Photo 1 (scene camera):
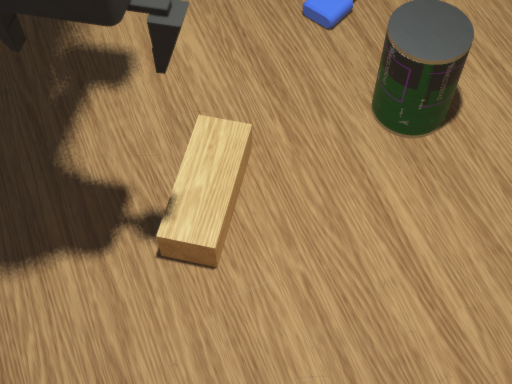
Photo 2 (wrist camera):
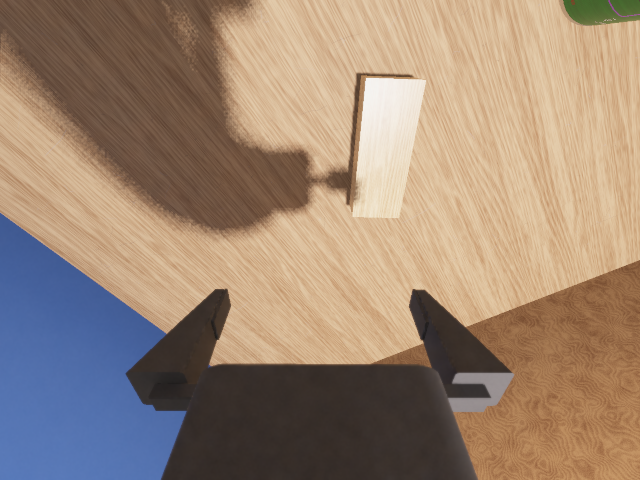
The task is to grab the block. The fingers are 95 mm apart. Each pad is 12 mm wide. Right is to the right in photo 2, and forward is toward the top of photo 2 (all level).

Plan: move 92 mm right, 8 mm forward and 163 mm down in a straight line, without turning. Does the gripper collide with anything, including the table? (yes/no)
no
